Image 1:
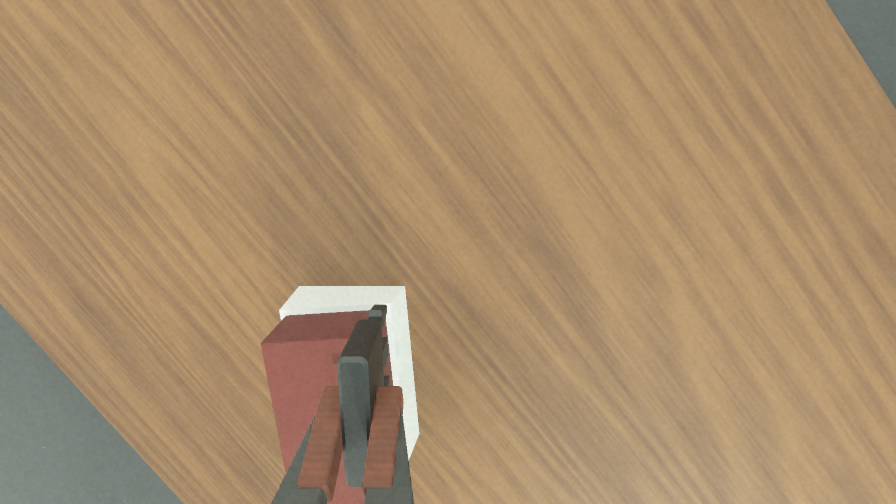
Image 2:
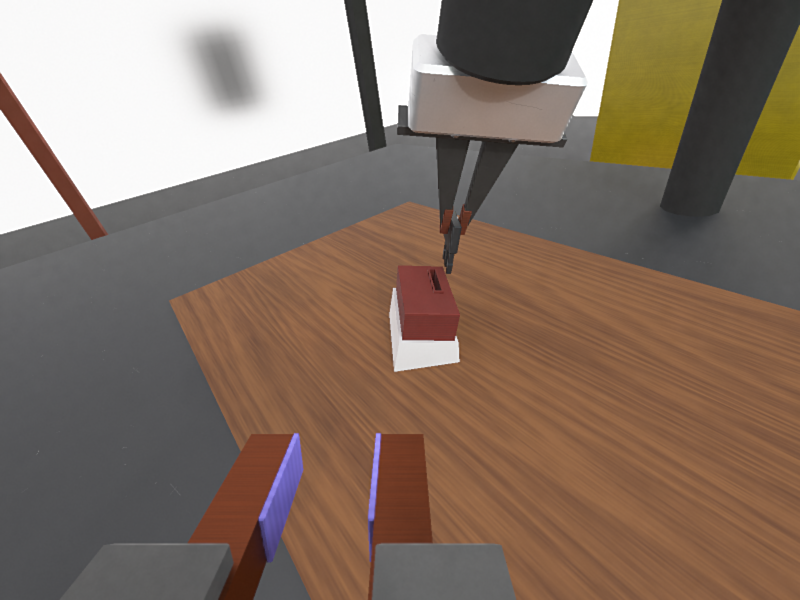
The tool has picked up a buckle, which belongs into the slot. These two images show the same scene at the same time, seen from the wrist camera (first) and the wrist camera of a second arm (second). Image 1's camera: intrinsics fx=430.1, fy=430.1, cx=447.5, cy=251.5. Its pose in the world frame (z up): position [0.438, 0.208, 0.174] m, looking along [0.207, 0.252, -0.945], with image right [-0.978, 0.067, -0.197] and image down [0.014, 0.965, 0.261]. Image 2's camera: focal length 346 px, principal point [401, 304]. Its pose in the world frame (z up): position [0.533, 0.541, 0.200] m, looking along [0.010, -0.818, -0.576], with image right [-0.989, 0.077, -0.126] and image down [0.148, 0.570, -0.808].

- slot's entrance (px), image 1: [350, 409]
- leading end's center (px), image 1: [381, 345]
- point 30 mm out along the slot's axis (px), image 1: [327, 471]
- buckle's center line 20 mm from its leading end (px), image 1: [371, 375]
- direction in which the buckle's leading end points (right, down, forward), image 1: [0.00, -0.25, 0.97]
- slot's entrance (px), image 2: [435, 279]
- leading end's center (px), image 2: [446, 265]
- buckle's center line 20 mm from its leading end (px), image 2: [449, 244]
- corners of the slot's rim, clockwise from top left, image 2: [429, 269], [435, 269], [441, 290], [435, 290]
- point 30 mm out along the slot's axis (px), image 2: [440, 246]
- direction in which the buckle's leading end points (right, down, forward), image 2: [-0.07, 0.82, 0.57]
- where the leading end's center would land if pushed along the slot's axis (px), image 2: [446, 265]
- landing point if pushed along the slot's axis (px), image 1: [381, 344]
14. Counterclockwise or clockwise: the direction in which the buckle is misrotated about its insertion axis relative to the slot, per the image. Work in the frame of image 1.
clockwise
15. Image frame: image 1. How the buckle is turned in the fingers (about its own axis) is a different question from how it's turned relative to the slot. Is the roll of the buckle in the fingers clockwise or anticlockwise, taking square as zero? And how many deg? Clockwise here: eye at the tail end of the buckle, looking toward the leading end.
0.0°
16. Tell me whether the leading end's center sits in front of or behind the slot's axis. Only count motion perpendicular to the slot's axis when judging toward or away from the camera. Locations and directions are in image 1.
in front
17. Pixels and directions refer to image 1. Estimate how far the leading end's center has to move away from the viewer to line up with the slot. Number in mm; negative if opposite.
28.0
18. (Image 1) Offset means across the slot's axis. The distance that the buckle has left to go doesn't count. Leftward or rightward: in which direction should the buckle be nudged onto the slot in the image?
Leftward
